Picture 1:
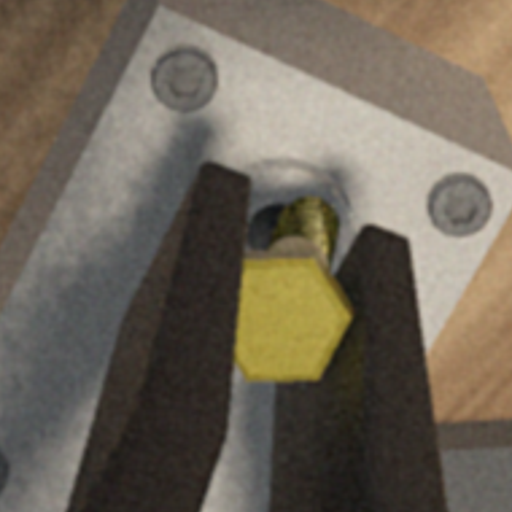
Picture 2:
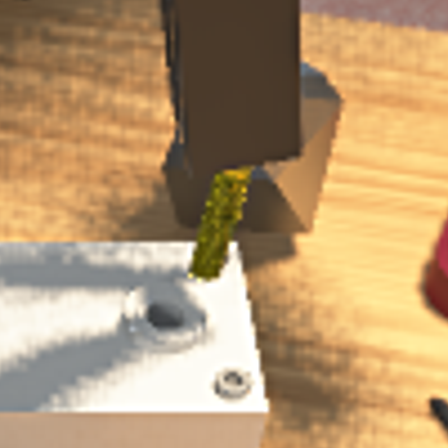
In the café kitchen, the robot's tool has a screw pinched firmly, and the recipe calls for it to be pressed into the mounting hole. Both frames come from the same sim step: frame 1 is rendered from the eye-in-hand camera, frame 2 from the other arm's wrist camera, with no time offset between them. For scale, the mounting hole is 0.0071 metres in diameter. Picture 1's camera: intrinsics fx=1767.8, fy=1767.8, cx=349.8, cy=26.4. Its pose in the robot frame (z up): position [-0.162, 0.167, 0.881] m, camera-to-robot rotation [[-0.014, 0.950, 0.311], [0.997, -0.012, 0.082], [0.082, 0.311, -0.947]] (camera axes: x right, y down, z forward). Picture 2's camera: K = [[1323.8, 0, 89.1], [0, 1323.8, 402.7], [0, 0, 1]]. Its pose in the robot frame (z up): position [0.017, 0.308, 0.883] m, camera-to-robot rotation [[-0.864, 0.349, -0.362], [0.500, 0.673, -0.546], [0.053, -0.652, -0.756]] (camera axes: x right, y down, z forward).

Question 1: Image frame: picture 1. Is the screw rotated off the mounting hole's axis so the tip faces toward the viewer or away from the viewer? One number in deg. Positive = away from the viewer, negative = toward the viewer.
14

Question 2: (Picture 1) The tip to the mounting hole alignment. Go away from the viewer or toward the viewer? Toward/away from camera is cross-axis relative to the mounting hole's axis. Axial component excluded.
away

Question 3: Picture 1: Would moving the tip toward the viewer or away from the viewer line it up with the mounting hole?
away
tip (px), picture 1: (309, 224)
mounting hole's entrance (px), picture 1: (280, 239)
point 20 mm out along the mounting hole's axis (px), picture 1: (290, 331)
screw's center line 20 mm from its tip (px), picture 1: (295, 269)
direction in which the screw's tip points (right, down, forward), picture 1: [0.04, -0.08, 1.00]
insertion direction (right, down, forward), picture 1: [-0.08, -0.31, 0.95]
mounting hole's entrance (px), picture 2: (165, 310)
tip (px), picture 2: (204, 272)
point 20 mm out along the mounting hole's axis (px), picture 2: (176, 226)
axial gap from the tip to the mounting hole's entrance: 8.9 mm
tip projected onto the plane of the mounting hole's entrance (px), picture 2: (198, 309)
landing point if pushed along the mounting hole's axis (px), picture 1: (304, 188)
